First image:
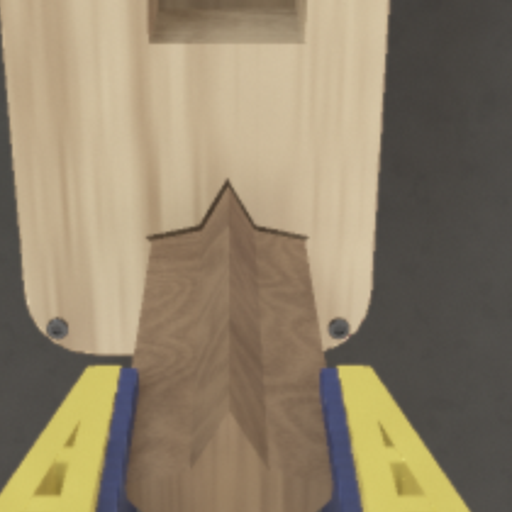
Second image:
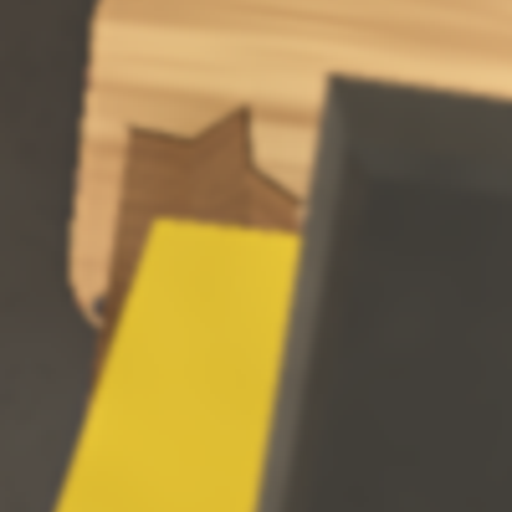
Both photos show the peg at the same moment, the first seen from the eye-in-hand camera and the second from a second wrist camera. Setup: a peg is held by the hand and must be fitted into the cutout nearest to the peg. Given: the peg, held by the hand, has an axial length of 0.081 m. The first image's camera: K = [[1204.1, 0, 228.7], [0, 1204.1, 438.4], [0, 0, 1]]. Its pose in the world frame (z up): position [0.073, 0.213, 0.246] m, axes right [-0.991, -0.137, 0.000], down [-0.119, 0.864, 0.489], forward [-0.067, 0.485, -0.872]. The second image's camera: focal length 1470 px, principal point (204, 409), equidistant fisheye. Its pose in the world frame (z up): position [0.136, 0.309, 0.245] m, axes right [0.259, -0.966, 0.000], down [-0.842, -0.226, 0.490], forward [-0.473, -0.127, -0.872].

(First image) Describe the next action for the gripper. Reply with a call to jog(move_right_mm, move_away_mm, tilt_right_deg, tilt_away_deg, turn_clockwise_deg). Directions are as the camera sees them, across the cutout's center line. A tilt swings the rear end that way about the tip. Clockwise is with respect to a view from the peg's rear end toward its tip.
jog(-0.2, -0.3, 0, 0, 0)
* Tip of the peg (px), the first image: (228, 264)
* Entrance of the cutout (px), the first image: (227, 261)
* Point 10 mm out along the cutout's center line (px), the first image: (227, 283)
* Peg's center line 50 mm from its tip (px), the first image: (228, 394)
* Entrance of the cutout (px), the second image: (203, 191)
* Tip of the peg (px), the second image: (201, 193)
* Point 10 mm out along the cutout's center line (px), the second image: (203, 216)
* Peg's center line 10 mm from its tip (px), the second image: (201, 219)
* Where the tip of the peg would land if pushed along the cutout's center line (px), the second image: (201, 192)
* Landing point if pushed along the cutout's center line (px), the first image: (228, 263)
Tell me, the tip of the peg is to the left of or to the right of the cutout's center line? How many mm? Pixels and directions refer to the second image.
Left, 0.3 mm
